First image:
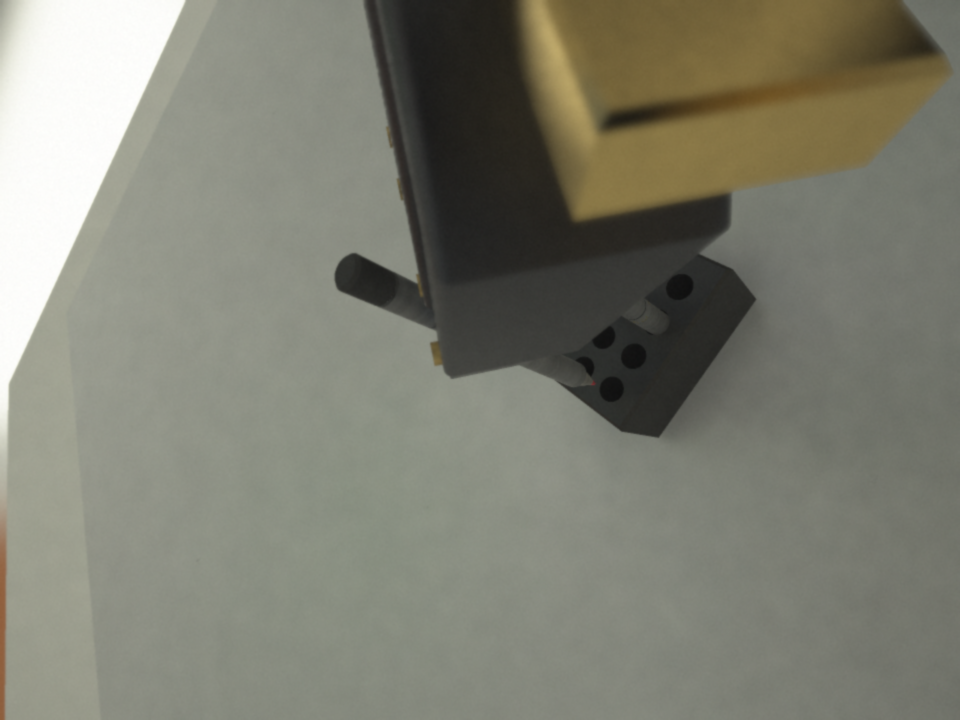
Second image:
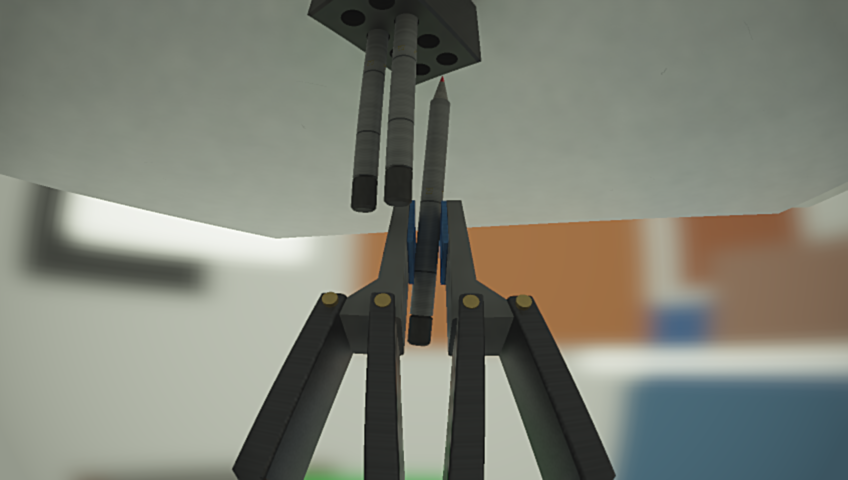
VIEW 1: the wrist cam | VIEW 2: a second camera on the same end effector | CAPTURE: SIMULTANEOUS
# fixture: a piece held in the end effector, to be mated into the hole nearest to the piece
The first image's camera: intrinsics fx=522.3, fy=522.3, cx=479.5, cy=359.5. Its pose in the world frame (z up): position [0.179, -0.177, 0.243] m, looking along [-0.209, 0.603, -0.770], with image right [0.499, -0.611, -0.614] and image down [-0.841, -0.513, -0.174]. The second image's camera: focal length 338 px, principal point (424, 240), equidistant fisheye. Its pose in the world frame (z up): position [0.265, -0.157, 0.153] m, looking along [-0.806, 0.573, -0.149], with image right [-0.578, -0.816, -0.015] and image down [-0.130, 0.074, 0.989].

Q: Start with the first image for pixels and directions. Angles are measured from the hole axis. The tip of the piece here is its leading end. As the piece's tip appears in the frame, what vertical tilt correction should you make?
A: Tip tilted up
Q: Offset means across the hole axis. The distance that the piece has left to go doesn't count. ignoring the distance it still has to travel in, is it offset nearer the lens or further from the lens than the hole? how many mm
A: further from the lens, 3 mm
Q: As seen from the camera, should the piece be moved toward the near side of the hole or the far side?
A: near
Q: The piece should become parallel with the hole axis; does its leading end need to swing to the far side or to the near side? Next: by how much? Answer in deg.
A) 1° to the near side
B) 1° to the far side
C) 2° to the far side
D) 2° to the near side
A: C
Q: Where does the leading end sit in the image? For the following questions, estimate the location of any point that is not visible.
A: (594, 383)
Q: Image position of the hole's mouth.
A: (611, 389)
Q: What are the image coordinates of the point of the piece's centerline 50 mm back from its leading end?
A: (523, 351)
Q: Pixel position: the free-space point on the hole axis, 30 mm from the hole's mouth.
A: (576, 378)
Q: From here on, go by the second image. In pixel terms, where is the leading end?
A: (442, 76)
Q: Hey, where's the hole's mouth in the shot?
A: (446, 59)
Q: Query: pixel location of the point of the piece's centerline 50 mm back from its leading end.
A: (434, 171)
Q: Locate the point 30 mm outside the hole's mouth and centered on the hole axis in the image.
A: (447, 110)
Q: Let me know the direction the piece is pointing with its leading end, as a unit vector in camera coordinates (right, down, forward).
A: [0.09, -0.98, 0.15]
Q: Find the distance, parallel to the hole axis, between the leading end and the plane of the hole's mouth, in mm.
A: 9 mm
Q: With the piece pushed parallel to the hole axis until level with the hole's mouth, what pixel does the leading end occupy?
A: (442, 62)
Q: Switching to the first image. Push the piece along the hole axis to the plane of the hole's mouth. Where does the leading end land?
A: (604, 386)
